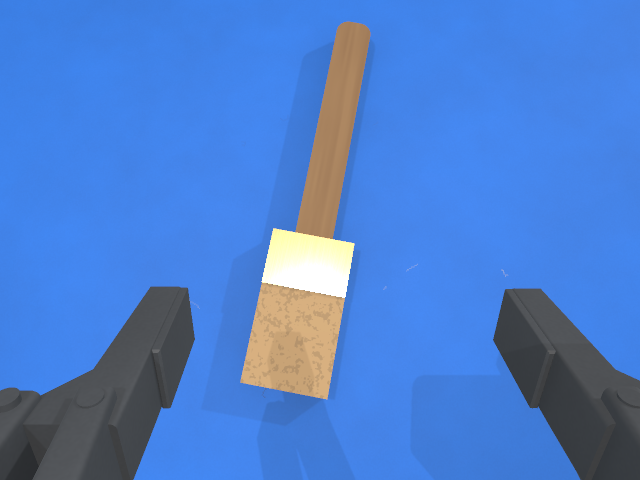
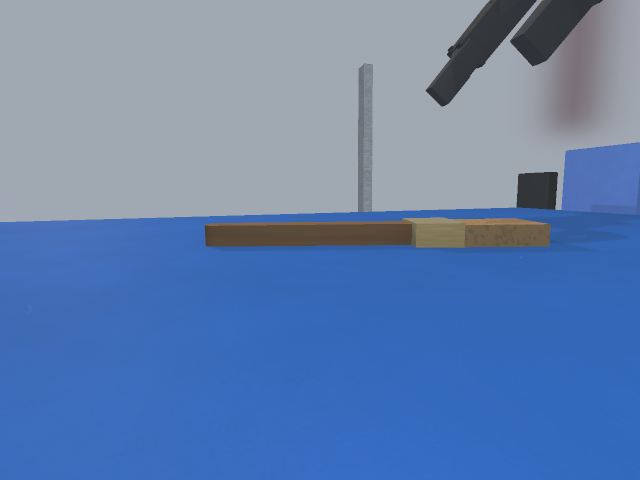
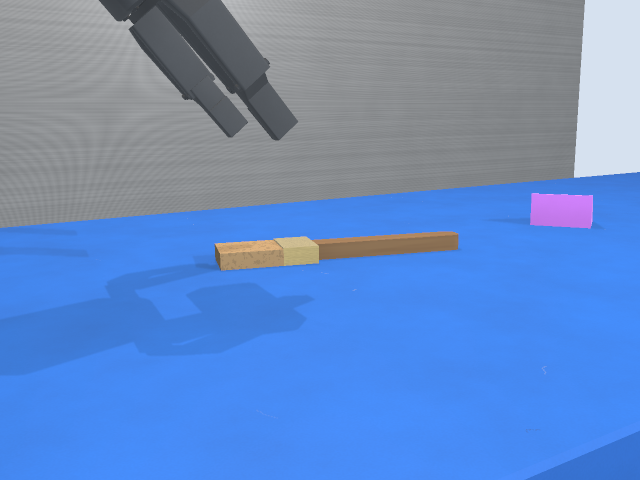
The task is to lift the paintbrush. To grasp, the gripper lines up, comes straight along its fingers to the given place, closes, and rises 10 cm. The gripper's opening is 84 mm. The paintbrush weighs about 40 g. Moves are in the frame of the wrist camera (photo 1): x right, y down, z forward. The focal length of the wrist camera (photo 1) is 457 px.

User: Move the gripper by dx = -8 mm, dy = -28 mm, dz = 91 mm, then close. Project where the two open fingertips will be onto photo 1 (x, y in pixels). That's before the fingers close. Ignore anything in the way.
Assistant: [229, 222] and [407, 223]

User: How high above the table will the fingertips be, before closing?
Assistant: 14 mm

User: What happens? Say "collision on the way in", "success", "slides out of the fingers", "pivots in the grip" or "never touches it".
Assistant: success
